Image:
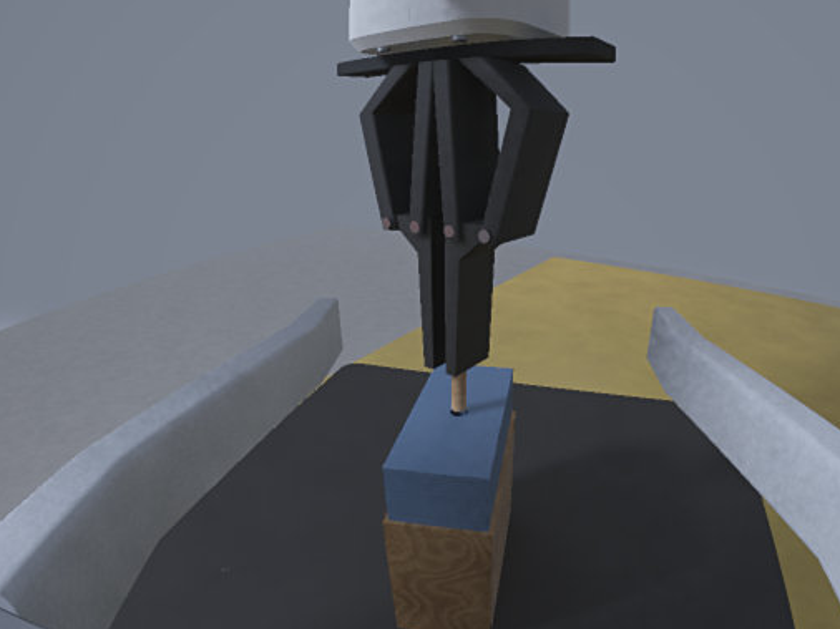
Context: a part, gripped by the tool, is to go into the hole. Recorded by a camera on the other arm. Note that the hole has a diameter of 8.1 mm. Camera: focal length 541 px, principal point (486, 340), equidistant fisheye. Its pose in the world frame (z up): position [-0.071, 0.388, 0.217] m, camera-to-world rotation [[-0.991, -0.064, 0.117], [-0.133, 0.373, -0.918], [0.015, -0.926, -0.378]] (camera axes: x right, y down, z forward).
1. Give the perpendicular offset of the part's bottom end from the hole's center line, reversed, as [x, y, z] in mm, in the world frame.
[0.1, 0.0, 0.0]

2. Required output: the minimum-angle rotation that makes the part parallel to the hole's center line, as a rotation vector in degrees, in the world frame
[0, 0, 0]

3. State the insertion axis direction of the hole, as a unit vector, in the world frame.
[0.00, 0.00, -1.00]
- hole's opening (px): (459, 412)
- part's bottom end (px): (459, 408)
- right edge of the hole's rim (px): (468, 412)
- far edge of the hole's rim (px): (459, 407)
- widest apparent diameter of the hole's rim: 18 px
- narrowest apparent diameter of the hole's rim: 9 px
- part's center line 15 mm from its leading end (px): (458, 377)
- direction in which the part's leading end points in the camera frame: [-0.01, 0.92, 0.38]
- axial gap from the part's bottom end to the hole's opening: 2.1 mm
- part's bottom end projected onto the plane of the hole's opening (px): (459, 412)
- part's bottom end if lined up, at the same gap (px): (459, 408)
